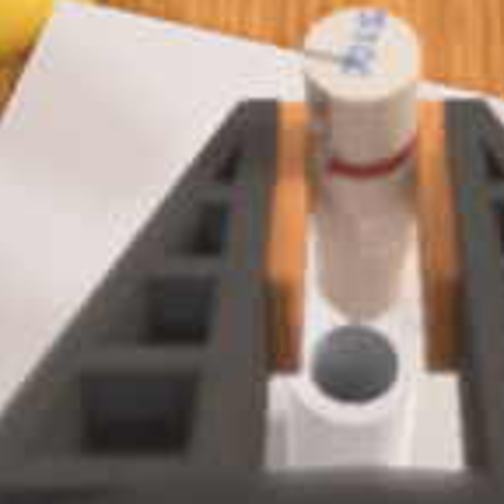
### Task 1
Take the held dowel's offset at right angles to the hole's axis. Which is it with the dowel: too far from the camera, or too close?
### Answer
Too close to the camera, 2.4 mm.
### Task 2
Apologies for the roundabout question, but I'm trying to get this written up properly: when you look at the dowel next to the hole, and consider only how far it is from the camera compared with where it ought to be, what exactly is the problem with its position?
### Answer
It's too close to the camera
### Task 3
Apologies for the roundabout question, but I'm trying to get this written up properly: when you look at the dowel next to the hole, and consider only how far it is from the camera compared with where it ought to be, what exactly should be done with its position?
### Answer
Move it farther from the camera
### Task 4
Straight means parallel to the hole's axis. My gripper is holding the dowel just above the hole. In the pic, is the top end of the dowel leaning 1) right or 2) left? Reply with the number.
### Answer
2
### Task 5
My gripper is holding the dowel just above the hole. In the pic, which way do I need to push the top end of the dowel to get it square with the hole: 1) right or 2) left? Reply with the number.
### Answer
1
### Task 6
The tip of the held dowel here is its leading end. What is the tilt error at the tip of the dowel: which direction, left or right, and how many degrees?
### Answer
Right, 3°
